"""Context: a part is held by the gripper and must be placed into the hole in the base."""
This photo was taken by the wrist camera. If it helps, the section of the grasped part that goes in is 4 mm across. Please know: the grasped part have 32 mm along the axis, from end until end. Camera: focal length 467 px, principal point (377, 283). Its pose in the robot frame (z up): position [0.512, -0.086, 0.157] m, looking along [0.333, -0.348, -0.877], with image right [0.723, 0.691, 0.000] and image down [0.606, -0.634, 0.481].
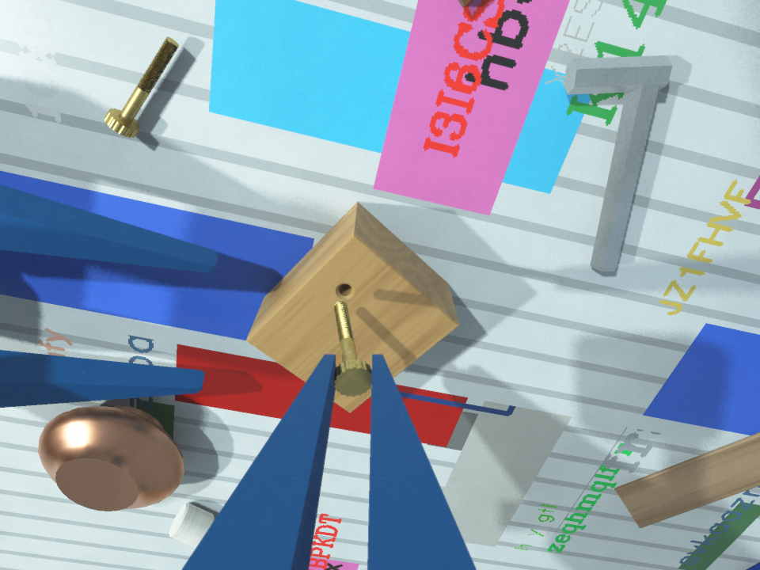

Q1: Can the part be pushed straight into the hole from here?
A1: No. Swing the part's tail end 10 deg left and 2 deg closer to the camera, pivoting on its tip. Move the part 0.9 mm right. Then push it straight in.

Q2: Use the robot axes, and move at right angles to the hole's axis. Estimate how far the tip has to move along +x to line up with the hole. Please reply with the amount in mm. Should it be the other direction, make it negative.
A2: 0.8

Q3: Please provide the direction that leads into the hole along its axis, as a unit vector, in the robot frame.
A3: [0.00, 0.00, -1.00]

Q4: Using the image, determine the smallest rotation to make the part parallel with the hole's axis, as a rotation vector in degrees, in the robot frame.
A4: [4, -9, 0]

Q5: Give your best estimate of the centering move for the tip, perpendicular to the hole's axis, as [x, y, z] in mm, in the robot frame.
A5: [0.8, 0.4, 0.0]
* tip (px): (340, 306)
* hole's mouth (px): (345, 291)
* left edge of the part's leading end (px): (333, 306)
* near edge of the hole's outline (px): (346, 285)
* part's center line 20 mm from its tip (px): (348, 349)
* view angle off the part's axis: 35 deg
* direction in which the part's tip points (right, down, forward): [-0.17, -0.53, 0.83]
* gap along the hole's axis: 9.4 mm
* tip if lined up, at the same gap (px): (343, 307)
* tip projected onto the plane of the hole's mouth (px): (342, 290)
